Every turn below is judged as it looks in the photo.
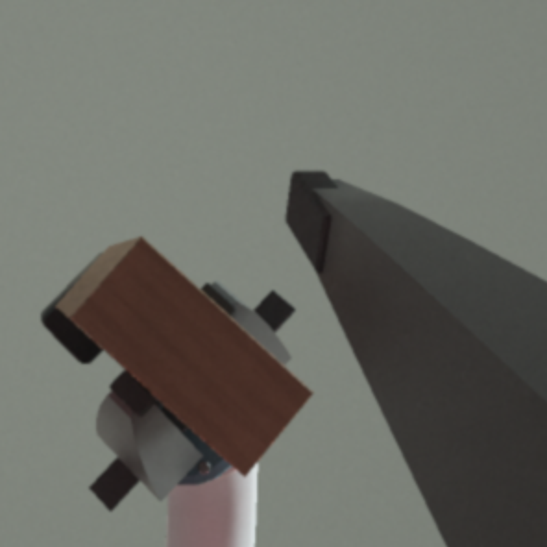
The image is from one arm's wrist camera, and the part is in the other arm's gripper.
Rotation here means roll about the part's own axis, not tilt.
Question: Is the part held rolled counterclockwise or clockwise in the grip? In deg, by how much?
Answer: 3° counterclockwise

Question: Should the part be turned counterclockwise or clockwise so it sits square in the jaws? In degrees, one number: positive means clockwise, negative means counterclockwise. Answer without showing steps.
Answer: 3
